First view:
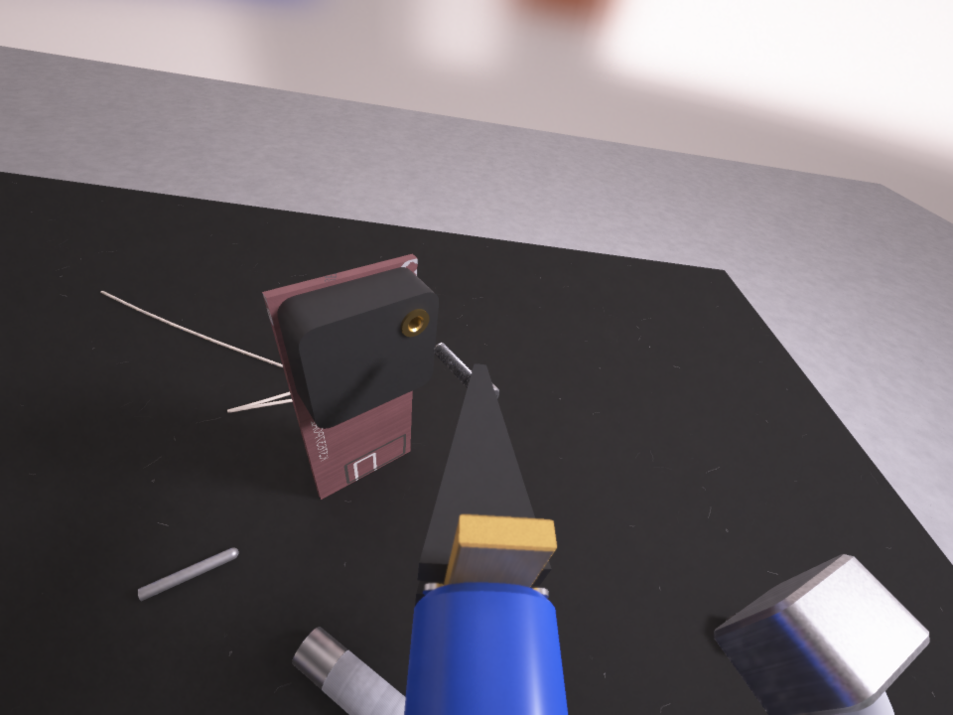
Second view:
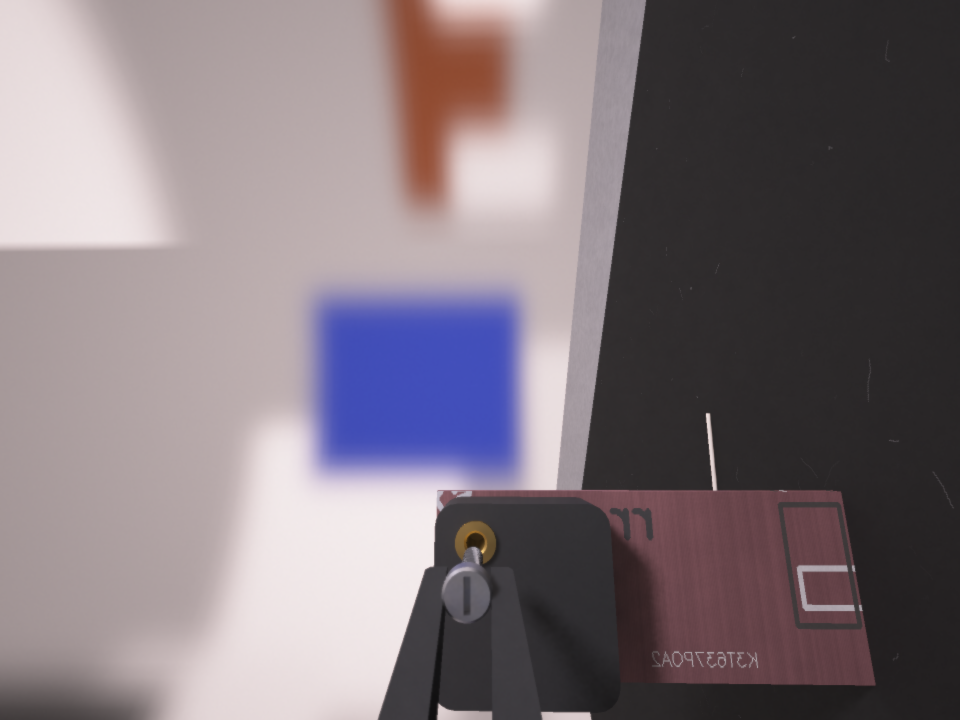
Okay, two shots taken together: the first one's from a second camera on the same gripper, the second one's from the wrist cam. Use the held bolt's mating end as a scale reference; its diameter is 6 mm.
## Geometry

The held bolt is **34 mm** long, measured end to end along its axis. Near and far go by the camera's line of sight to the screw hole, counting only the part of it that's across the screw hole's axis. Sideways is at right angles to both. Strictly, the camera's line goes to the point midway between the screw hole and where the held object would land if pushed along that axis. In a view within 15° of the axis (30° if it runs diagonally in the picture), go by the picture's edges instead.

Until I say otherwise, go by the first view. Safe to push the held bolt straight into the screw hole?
Yes. It's lined up and straight, so slide it straight in.
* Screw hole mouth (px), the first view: (416, 324)
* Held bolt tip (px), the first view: (438, 348)
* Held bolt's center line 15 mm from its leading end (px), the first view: (459, 369)
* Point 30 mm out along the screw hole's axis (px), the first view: (455, 365)
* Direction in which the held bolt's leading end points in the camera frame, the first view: [-0.61, -0.60, 0.51]
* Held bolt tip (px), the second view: (473, 557)
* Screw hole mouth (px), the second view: (475, 543)
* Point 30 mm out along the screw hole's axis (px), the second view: (471, 567)
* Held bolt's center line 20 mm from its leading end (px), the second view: (470, 576)
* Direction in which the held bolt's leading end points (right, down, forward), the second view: [0.02, 0.22, 0.98]
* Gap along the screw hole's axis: 18 mm
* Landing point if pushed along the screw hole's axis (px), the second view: (475, 543)
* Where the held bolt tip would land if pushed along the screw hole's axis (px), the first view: (415, 323)
